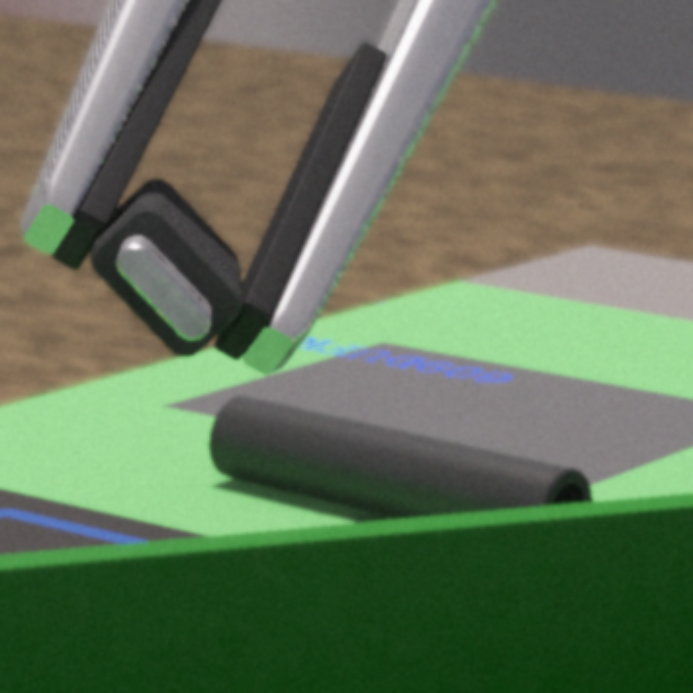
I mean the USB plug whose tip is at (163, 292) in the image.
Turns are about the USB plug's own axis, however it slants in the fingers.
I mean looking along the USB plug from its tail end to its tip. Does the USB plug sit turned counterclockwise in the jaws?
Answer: yes
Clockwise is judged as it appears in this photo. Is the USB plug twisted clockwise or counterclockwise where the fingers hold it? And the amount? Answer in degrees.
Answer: 17.0 degrees clockwise
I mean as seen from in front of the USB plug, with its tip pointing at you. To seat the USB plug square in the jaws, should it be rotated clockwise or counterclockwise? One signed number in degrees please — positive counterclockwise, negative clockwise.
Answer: 17.0
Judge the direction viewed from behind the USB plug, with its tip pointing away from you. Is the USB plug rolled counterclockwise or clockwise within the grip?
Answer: counterclockwise
